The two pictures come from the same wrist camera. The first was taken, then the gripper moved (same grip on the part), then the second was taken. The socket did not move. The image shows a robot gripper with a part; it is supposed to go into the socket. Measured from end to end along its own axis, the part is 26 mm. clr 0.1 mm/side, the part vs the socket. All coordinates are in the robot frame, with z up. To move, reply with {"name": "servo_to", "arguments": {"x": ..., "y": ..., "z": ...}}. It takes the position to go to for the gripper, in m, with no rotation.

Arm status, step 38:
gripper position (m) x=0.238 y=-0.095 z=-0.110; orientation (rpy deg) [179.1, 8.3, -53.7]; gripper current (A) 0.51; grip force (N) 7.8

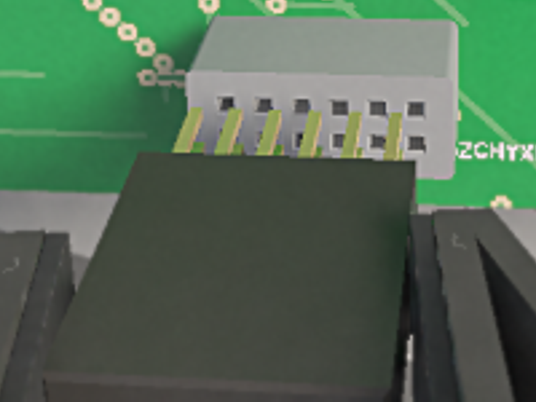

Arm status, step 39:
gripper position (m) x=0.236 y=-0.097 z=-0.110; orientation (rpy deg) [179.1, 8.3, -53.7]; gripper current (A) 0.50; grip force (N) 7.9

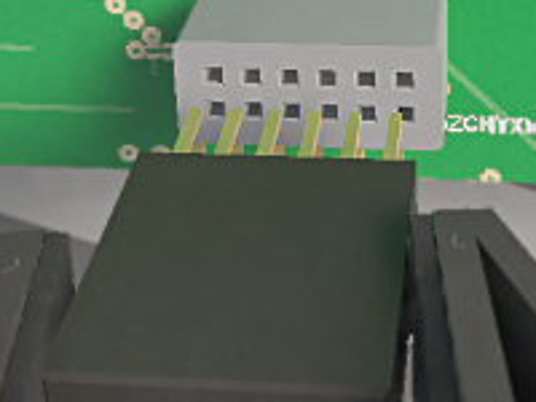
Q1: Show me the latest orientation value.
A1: [179.1, 8.3, -53.7]
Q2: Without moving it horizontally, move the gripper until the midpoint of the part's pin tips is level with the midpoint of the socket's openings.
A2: {"name": "servo_to", "arguments": {"x": 0.236, "y": -0.097, "z": -0.114}}
